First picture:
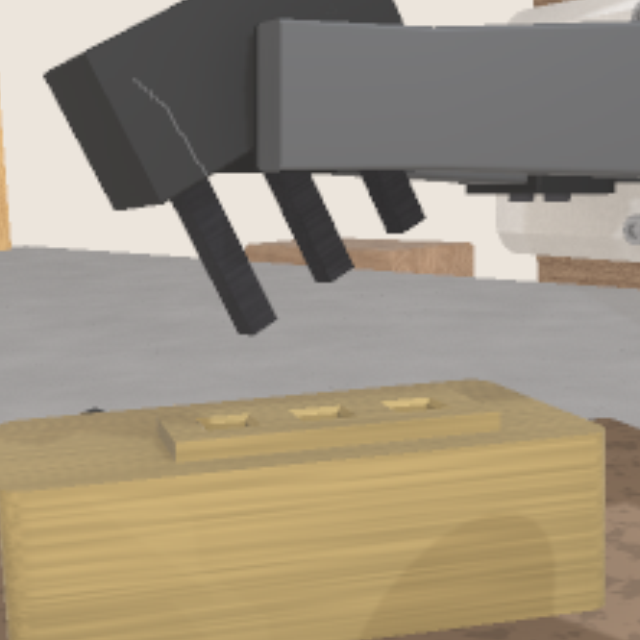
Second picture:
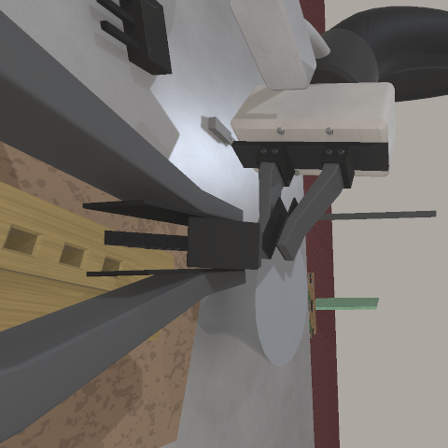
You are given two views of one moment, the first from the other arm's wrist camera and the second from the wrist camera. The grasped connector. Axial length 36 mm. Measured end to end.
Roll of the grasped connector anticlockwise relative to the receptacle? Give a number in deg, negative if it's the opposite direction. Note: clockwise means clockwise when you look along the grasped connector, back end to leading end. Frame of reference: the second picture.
+17

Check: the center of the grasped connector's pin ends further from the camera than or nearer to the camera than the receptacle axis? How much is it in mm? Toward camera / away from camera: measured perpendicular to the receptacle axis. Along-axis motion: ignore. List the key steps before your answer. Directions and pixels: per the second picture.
The second picture: leading end at (129, 241), receptacle at (74, 256)
The first picture: leading end at (334, 274), receptacle at (322, 413)
Let g be the gap along the axis, d the offset away from the second picture's camera, and s the offset downward in the second picture
s ≈ -4.1 mm
In the second picture it looks 11.4 mm out along the axis: 0.64 g + 0.77 d + 0.02 s = 11.4
In the first picture it looks 16.3 mm out along the axis: 0.98 g - 0.13 d + 0.17 s = 16.3
Solving: g = 17.4 mm, d = 0.4 mm
=> further, 0.4 mm

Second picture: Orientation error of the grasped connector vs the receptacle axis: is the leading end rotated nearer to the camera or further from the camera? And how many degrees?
nearer, 24°

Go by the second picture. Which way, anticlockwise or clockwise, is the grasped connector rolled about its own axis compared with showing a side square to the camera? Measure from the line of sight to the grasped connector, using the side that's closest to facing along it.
clockwise
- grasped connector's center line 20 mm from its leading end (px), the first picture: (262, 122)
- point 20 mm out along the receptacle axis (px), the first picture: (316, 252)
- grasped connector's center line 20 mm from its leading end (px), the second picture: (207, 245)
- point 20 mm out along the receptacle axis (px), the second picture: (137, 254)
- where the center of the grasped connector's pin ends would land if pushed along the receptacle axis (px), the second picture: (74, 242)
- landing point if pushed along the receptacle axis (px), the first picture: (340, 419)
